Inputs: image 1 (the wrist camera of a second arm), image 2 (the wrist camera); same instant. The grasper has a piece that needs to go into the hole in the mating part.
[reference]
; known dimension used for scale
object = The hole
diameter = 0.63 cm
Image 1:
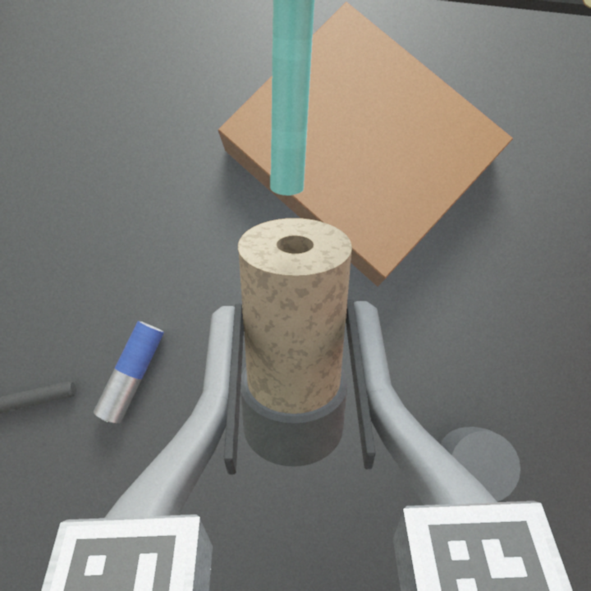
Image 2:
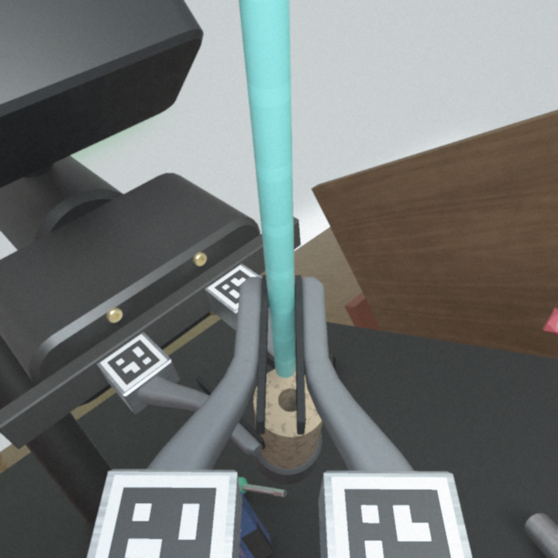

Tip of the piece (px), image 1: (287, 187)
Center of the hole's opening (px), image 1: (295, 244)
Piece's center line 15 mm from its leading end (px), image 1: (291, 80)
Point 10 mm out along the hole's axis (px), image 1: (295, 188)
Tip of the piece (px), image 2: (285, 368)
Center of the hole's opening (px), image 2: (290, 400)
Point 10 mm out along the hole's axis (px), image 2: (291, 384)
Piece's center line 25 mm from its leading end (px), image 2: (282, 314)
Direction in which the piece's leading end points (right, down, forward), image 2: [0.03, 0.58, 0.82]
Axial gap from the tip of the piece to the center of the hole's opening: 11.6 mm
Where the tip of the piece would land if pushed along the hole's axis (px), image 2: (284, 387)
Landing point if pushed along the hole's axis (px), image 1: (287, 255)
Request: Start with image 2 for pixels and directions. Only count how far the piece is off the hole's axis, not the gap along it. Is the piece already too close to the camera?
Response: No
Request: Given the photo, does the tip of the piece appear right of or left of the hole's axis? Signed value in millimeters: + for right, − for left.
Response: -1.7
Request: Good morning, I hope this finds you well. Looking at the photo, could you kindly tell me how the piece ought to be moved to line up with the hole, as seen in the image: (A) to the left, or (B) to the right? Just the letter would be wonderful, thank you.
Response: B
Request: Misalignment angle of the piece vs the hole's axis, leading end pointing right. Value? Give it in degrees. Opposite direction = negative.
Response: 3
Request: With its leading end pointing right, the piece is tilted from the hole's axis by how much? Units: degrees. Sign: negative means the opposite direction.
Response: 3
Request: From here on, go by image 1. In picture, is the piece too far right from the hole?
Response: No
